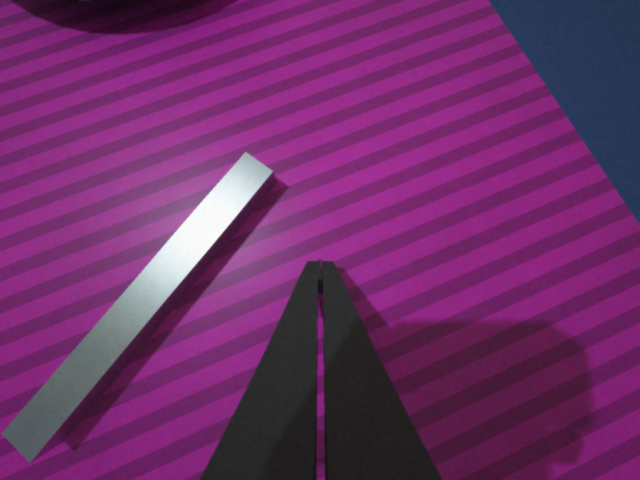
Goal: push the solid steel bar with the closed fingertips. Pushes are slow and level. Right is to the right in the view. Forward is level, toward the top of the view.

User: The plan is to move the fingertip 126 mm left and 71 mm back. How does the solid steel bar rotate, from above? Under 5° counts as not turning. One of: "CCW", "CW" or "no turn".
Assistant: CW
